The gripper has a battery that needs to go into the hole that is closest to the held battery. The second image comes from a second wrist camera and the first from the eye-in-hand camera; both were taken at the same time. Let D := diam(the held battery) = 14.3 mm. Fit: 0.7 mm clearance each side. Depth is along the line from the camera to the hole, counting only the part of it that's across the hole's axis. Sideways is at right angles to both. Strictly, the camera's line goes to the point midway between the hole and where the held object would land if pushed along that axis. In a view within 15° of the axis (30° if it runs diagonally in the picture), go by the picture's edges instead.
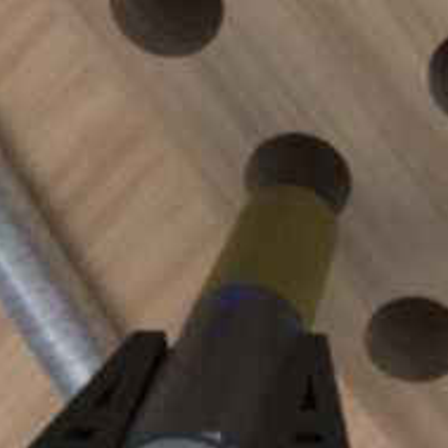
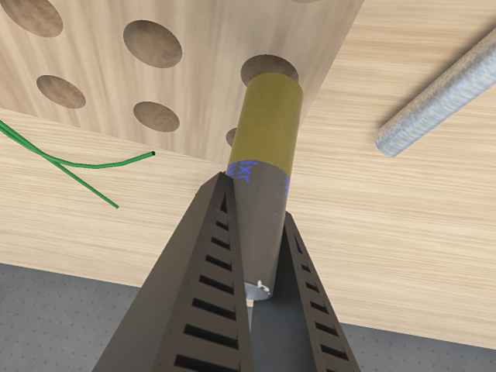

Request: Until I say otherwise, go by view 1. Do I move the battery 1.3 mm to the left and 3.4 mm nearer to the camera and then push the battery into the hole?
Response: Yes. It's already straight, so go ahead.
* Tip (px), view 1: (288, 229)
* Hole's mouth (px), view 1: (297, 181)
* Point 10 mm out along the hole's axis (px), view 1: (283, 215)
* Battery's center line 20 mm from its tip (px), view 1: (255, 312)
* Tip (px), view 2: (275, 92)
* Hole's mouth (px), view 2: (269, 77)
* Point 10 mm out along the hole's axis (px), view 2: (263, 106)
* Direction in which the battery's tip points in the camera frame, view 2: [0.19, -0.86, 0.47]
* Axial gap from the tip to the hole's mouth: 7.4 mm
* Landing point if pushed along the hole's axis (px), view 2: (279, 71)
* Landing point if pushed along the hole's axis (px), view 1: (298, 204)
